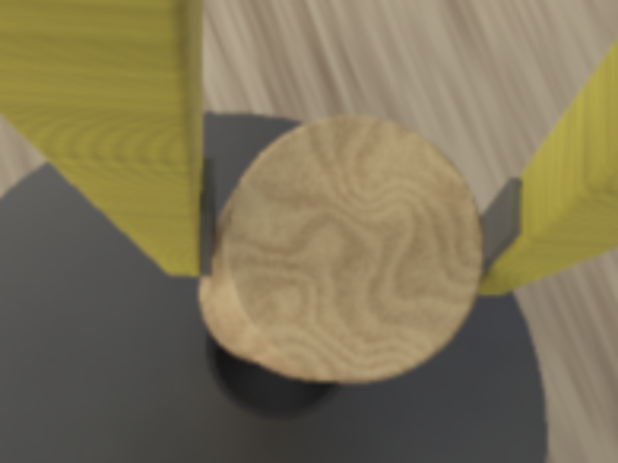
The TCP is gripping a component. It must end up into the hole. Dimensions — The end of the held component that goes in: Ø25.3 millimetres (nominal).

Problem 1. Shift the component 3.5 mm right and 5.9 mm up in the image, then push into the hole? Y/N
No. That move goes the wrong way. Tilt the component's upper end 4° left and 11° up in the image, pivoting on its bottom. Move the component 3.5 mm right and 5.9 mm down in the image. Then push it straight in.
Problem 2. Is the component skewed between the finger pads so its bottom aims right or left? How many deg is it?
left, 5°
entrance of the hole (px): x=279, y=346
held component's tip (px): x=267, y=294
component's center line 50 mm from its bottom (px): x=313, y=271
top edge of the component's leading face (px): x=269, y=226
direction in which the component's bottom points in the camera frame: [-0.11, -0.02, 0.99]
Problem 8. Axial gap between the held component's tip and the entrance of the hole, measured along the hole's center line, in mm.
Unclear when looking along the axis: probably 11 to 35 mm. A look from the side would settle it.
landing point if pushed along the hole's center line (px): x=262, y=318
